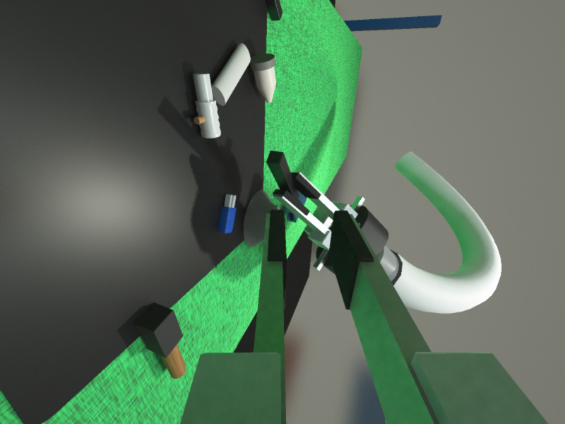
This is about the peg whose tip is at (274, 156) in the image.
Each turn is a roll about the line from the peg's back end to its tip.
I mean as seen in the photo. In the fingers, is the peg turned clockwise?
no
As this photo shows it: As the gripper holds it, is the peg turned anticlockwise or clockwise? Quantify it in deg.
anticlockwise, 19°
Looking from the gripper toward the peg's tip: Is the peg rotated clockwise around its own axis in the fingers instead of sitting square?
yes
